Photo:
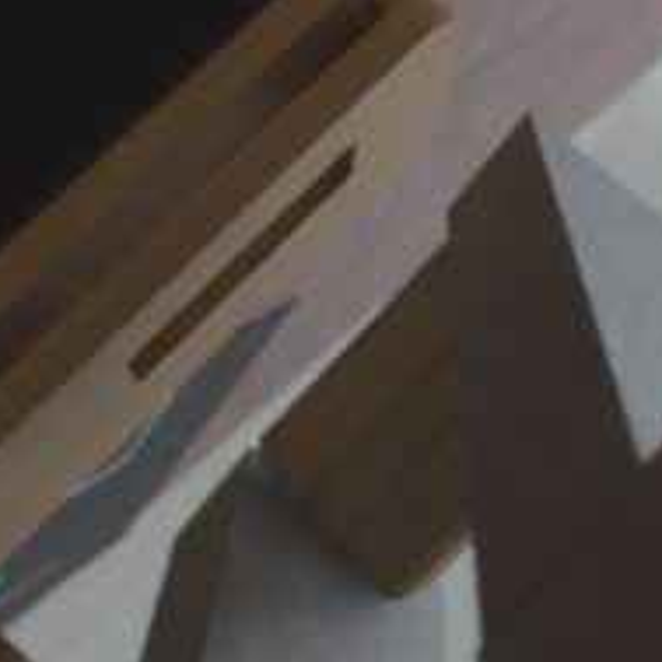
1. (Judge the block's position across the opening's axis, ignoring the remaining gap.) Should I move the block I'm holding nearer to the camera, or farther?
I should move it nearer.
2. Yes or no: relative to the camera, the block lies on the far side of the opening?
Yes
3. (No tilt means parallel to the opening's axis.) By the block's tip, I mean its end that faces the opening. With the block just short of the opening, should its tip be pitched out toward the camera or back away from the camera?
Out toward the camera
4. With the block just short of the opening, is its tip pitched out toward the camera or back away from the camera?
Back away from the camera
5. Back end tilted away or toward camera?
toward
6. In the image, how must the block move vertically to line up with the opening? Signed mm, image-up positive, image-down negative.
-3 mm
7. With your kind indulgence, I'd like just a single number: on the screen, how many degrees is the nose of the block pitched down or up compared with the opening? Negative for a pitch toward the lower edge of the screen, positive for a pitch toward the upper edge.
+6°
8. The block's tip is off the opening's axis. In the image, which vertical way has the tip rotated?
Up
